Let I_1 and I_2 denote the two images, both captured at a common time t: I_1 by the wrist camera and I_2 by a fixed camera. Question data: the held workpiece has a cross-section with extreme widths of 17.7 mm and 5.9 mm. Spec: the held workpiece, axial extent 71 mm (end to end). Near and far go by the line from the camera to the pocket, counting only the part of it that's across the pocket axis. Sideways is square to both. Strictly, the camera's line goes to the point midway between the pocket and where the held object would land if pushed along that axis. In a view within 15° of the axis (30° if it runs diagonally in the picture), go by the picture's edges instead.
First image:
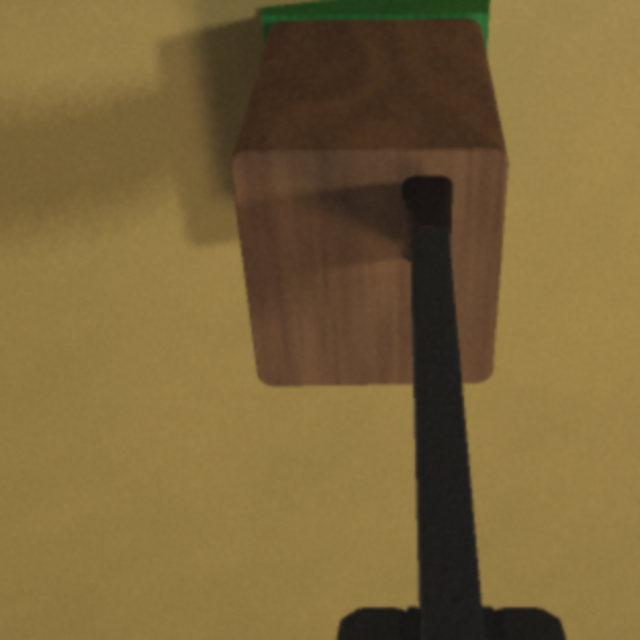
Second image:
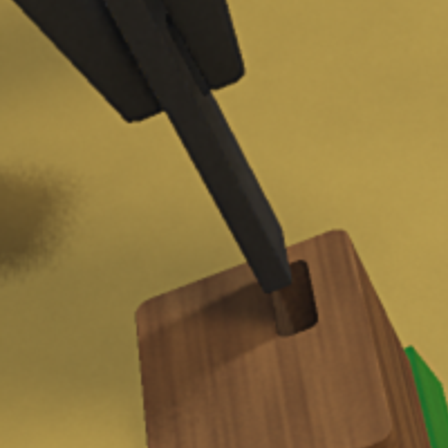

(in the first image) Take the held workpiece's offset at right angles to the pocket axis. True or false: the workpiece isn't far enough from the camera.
True
